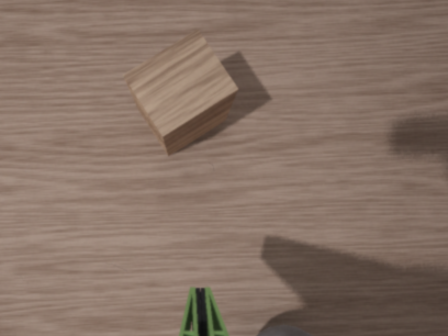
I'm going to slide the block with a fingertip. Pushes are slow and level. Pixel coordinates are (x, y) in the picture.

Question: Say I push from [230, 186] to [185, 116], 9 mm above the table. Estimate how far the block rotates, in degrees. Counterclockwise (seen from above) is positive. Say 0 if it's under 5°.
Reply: 0
